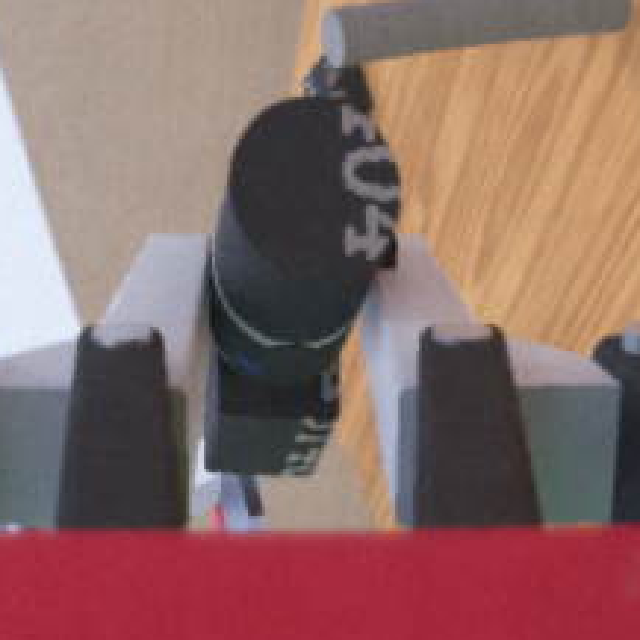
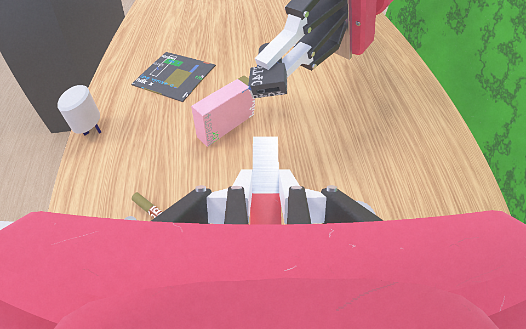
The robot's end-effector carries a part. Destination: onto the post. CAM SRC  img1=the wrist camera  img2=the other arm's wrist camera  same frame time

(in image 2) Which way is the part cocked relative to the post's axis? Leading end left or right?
left

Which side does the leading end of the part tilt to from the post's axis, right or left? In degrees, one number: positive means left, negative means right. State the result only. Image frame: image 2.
3

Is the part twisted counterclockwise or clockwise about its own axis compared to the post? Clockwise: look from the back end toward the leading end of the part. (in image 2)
clockwise

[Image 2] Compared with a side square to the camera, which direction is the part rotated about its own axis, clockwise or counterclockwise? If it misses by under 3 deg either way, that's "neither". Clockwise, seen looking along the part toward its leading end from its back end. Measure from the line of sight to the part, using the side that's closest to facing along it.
clockwise

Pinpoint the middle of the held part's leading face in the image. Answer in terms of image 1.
(258, 373)

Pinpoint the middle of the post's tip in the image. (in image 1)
(244, 468)

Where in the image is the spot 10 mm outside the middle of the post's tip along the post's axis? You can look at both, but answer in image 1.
(247, 443)

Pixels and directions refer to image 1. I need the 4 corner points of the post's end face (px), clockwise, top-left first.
(224, 423), (240, 419), (265, 515), (249, 518)

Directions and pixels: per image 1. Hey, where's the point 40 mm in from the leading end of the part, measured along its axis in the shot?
(305, 216)

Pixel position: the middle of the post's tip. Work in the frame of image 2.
(265, 137)

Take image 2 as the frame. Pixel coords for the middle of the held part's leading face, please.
(267, 90)

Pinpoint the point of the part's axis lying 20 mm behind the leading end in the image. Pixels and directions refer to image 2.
(268, 71)

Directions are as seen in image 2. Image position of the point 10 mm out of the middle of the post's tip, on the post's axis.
(265, 124)

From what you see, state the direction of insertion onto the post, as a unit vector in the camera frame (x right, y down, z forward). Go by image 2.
[0.00, 0.89, -0.45]

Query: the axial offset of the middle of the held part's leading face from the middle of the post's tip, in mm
38 mm

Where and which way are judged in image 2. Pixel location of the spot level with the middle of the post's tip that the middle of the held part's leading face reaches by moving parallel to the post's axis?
(268, 137)

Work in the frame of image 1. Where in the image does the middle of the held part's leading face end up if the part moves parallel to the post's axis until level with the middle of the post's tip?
(246, 481)
